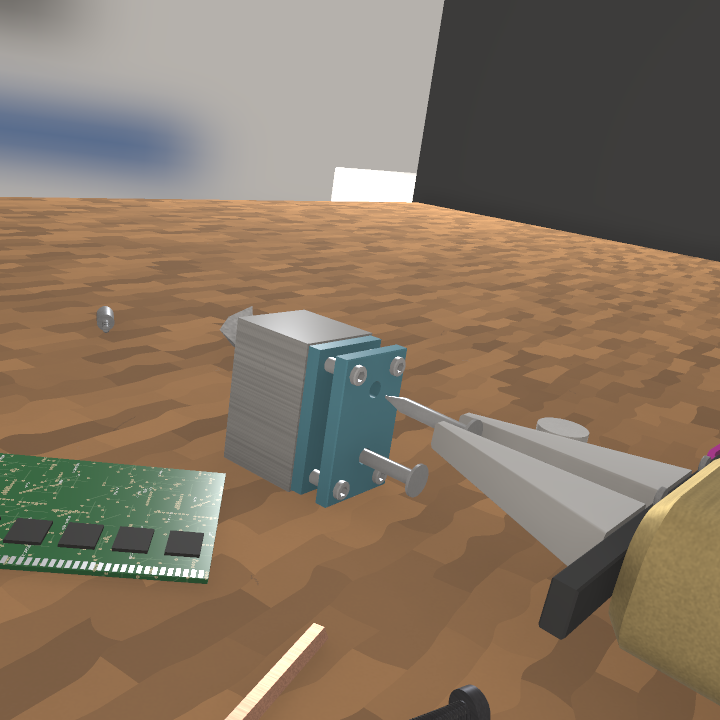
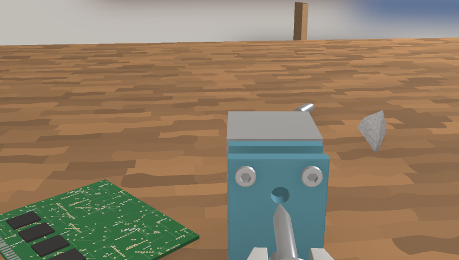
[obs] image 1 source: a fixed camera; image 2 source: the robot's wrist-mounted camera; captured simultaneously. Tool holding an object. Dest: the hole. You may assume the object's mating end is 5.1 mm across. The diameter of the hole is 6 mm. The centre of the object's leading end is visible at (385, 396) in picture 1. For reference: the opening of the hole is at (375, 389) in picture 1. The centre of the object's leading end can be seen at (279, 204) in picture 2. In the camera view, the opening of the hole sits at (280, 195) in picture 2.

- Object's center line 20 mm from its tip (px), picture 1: (434, 419)
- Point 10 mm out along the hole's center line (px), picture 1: (399, 399)
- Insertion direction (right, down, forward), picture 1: [-0.76, -0.29, 0.58]
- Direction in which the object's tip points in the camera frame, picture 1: [-0.75, -0.33, 0.57]
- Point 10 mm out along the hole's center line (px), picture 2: (283, 210)
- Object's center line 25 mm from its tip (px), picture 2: (287, 255)
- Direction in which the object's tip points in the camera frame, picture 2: [0.02, -0.37, 0.93]
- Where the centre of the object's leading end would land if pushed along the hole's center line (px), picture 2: (278, 197)
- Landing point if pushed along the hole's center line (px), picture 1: (373, 391)

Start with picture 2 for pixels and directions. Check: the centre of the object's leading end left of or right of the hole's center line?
Left

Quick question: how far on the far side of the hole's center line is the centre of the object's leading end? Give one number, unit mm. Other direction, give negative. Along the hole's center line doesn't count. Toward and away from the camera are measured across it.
0.5

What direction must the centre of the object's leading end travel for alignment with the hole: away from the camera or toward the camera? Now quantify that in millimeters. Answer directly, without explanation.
Toward, 0.5 mm

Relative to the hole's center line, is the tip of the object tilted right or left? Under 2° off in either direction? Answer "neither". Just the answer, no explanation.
neither

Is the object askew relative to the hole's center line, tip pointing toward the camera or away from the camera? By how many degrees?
Toward, 2.6°

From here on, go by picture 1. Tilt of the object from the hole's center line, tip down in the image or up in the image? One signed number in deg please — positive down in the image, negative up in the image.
-2.7

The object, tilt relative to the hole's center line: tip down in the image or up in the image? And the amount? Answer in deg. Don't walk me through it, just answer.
Up, 2.7°
